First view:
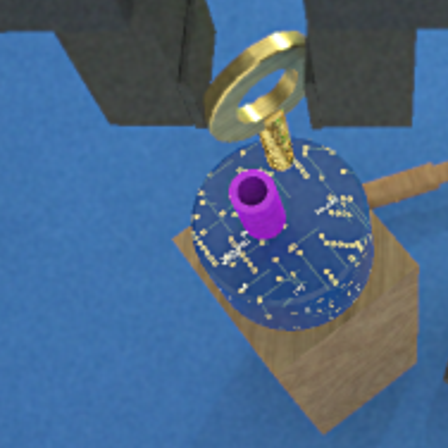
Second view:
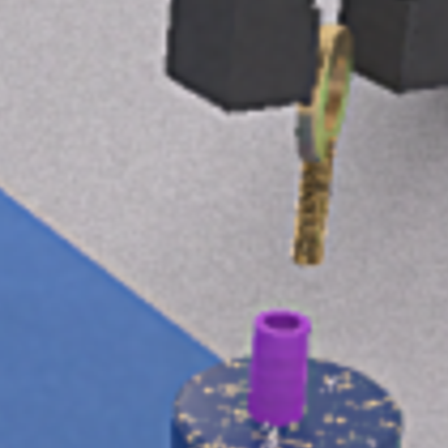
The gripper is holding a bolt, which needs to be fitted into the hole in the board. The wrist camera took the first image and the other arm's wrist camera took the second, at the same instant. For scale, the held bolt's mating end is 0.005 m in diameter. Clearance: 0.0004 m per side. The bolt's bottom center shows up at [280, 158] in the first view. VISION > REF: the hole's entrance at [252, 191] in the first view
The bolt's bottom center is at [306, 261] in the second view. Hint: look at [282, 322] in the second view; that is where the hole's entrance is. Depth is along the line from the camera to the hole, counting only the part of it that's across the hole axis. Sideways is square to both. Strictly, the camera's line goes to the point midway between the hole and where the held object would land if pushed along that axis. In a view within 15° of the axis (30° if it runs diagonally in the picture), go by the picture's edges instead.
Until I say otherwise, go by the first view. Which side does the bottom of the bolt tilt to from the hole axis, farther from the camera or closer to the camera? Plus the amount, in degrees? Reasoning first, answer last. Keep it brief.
Bottom at [280, 158]
30 mm back along its center line: [259, 80]
If it were straight, that would be at [255, 78]
The difference has a component of 2.9 px closer to the camera
At about 5.85 px/mm, that's 2.9 / 5.85 = 0.5 mm
Its top leans asin(0.5 / 30) = 1° that way, so its bottom points farther from the camera
Final answer: 1° farther
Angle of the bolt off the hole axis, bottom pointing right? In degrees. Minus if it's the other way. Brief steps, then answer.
Bottom at [280, 158]
30 mm back along its center line: [259, 80]
If it were straight, that would be at [255, 78]
The difference has a component of 3.5 px right
At about 6.7 px/mm, that's 3.5 / 6.7 = 0.5 mm
Its top leans asin(0.5 / 30) = 1° that way, so its bottom points left
Final answer: -1
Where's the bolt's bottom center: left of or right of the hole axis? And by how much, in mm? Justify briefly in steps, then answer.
Bottom at [280, 158], hole at [252, 191]
Gap along the axis ≈ 7.5 mm
Pushed straight in, it lands at [286, 174]
Its miss has a component of 37.6 px right
Scale that way ≈ 5.41 px/mm
Offset = 37.6 / 5.41 = 7.0 mm
Final answer: 7.0 mm right
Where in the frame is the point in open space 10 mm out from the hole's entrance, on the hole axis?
[243, 170]
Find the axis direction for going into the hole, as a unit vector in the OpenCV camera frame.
[0.03, 0.47, 0.88]
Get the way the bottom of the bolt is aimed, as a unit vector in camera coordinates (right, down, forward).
[0.01, 0.46, 0.89]
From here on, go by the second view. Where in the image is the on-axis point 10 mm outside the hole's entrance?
[287, 261]
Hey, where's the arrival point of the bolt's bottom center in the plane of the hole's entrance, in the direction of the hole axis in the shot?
[303, 305]
